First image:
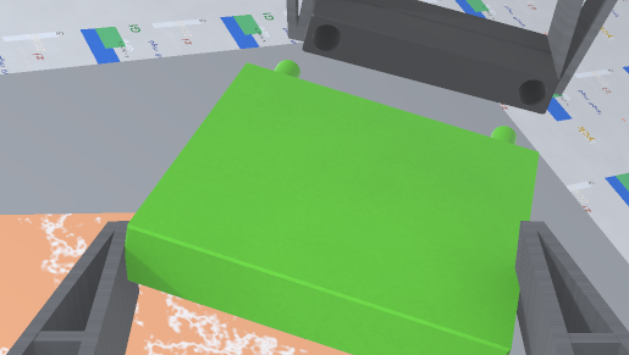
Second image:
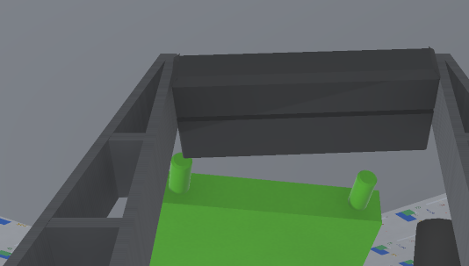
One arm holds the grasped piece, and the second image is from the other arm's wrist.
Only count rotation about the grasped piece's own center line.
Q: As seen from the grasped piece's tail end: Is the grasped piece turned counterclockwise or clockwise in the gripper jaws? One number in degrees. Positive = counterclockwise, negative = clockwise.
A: -13

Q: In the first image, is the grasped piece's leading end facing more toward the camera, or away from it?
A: away

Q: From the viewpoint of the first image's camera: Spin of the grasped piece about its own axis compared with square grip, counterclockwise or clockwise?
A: clockwise

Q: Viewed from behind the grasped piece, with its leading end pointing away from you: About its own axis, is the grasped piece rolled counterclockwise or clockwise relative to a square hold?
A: clockwise
